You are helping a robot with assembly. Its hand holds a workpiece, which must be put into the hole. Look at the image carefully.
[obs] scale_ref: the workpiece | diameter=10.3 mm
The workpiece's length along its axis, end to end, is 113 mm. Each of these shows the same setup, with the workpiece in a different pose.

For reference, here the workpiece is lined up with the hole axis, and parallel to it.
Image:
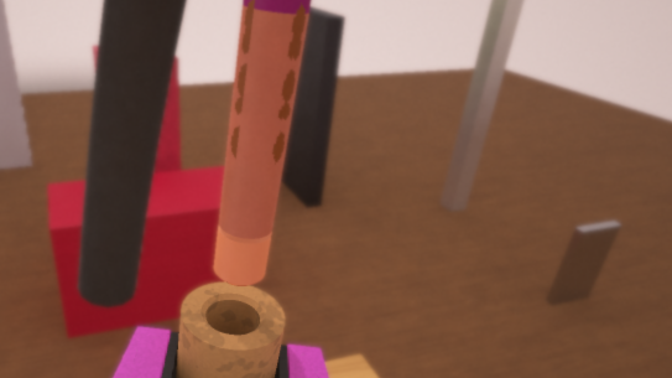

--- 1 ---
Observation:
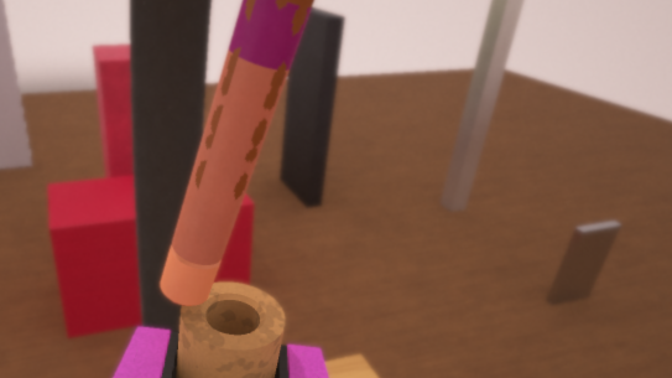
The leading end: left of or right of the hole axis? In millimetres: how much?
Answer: Left, 10.7 mm
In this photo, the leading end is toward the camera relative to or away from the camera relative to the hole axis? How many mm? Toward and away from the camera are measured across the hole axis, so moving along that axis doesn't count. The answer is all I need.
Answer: Away, 0.7 mm
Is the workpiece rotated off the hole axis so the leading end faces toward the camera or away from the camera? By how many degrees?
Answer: Away, 2°
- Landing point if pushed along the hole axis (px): [182, 305]
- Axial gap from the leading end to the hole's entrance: 3.5 mm

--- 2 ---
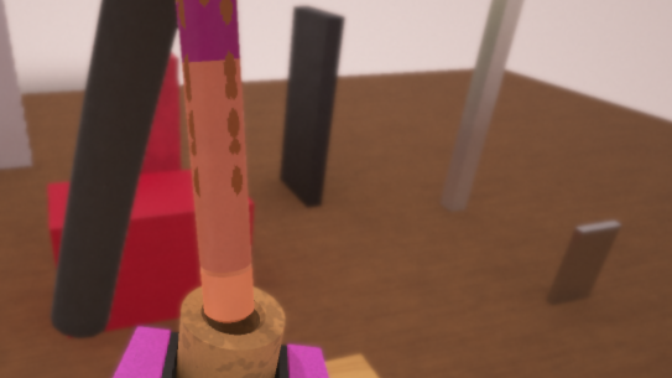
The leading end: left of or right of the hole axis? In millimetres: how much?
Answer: Left, 0.8 mm
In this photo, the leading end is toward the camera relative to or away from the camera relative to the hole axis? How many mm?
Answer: Toward, 1.5 mm
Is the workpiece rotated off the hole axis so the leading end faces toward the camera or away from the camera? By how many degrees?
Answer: Toward, 10°
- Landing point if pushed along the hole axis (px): [228, 317]
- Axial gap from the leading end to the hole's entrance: 1.2 mm

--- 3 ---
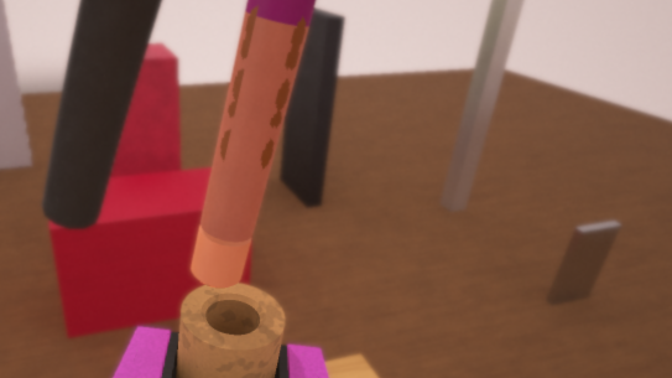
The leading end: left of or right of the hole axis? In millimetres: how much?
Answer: Left, 4.6 mm
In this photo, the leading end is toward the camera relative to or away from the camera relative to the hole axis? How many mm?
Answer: Away, 0.1 mm
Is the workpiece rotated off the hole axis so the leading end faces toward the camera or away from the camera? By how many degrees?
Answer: Toward, 1°
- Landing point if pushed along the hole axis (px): [211, 309]
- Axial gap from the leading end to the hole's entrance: 8.7 mm

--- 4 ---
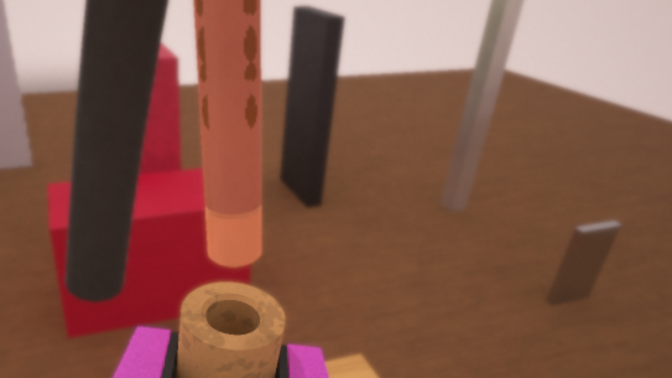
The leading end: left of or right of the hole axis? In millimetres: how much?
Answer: Left, 1.2 mm
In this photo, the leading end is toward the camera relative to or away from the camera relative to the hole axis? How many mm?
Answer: Toward, 2.1 mm
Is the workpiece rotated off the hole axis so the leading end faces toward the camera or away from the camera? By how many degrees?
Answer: Toward, 2°
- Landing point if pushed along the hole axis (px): [226, 318]
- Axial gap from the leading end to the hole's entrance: 15.3 mm

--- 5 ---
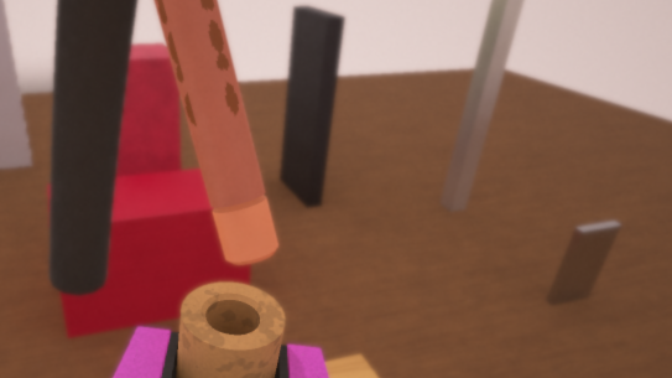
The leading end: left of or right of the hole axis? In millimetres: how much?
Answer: Right, 2.2 mm
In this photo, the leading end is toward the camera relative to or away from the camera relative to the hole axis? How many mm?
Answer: Toward, 3.3 mm
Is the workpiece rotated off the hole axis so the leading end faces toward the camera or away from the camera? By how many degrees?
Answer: Toward, 14°
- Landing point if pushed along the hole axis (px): [242, 324]
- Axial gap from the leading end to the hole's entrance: 16.6 mm
